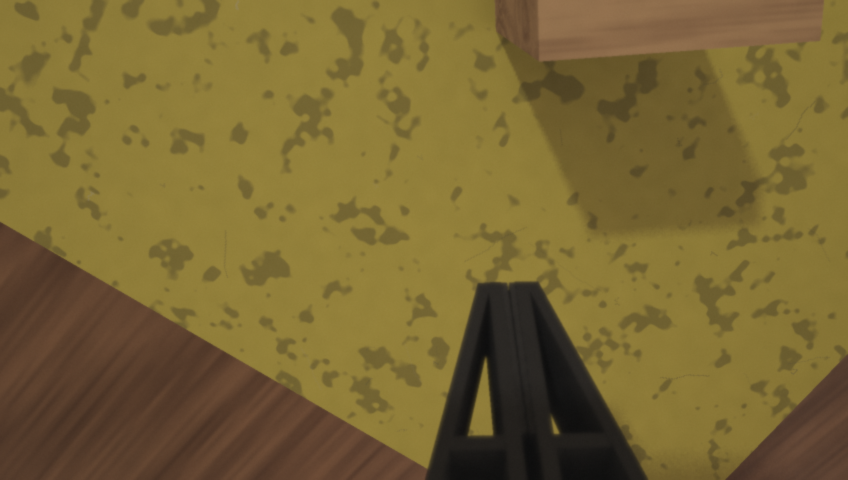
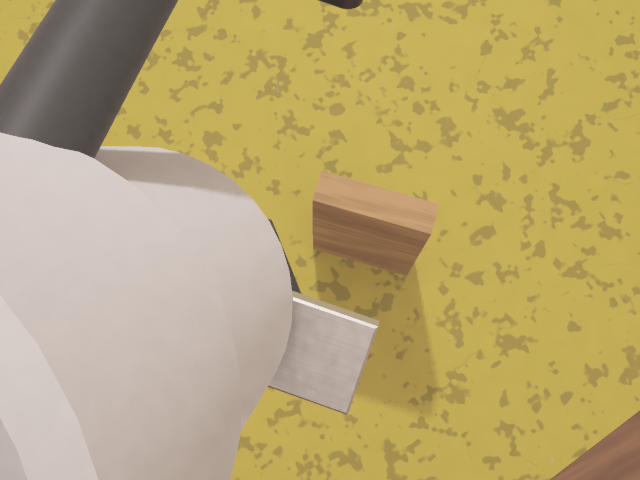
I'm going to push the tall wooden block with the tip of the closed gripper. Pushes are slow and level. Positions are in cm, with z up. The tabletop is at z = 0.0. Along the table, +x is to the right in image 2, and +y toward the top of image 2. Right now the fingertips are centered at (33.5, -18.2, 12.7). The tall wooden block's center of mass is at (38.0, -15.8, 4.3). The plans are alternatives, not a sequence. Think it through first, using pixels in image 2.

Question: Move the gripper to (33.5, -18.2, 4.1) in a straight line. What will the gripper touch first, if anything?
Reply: Path of the gripper's tip: (255, 233) to (269, 281)
Height above the table: 12.7 cm to 4.1 cm
Nothing is in the way.
Answer: Nothing

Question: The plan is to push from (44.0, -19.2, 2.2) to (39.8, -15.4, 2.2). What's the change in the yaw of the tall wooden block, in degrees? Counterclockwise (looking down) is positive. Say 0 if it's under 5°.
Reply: Center of mass: (368, 229)
Path: (495, 309) to (403, 231)
Looking along the push, its line passes 1.5 cm right of the center of mass.
Pushing on the right turns it counterclockwise.
Answer: 10
